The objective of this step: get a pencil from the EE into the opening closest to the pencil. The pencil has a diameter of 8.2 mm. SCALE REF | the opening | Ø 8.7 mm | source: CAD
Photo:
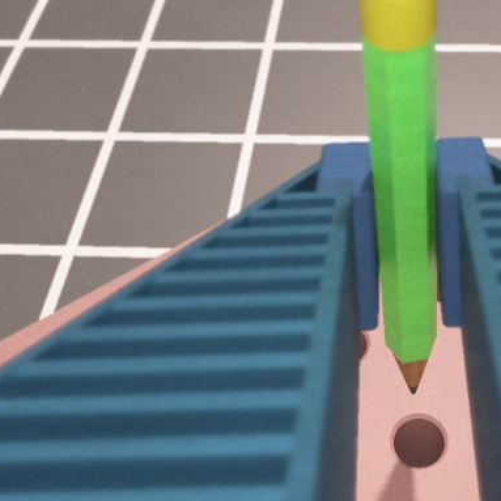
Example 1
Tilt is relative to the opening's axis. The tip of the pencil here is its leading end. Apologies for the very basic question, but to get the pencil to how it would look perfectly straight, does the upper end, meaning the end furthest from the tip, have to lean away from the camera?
Yes

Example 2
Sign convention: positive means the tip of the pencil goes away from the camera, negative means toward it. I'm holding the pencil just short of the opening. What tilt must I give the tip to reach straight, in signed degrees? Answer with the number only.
-2

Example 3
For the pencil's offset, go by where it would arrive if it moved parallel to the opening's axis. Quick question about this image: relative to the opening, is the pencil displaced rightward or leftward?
It's displaced leftward.

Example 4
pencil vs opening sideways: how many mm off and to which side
1 mm, left

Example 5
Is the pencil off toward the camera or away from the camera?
away from the camera

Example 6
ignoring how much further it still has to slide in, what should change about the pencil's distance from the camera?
make it closer
